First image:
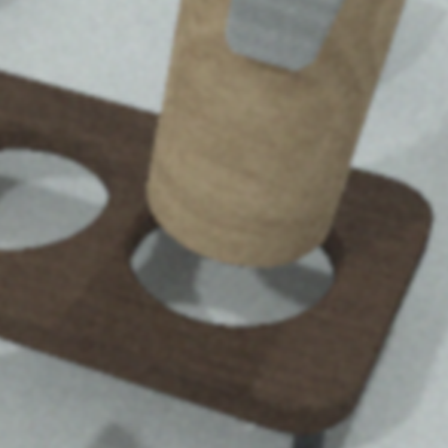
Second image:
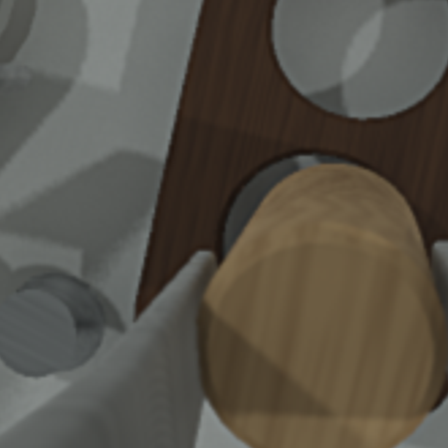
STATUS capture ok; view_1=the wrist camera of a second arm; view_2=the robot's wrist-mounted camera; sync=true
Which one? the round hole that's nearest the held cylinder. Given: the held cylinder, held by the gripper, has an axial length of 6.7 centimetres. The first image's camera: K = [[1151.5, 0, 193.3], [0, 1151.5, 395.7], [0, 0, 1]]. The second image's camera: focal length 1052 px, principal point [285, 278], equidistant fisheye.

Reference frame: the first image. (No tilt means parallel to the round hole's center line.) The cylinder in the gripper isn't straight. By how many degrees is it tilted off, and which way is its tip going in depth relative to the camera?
2.5°, tip away from the camera
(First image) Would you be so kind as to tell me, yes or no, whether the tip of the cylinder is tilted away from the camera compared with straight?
Yes
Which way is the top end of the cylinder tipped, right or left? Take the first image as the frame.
It's tipped right.
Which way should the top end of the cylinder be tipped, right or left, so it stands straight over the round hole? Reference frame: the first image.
It should be tipped left.
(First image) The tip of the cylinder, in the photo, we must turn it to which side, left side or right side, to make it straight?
right
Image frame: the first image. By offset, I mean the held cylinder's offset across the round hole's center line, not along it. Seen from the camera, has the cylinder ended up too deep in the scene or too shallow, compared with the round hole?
Too deep
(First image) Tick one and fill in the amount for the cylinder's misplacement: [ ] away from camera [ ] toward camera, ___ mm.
Away from camera, 3.8 mm
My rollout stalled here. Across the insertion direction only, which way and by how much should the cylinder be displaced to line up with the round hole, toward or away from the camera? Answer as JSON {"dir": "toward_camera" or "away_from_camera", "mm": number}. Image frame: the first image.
{"dir": "toward_camera", "mm": 3.8}
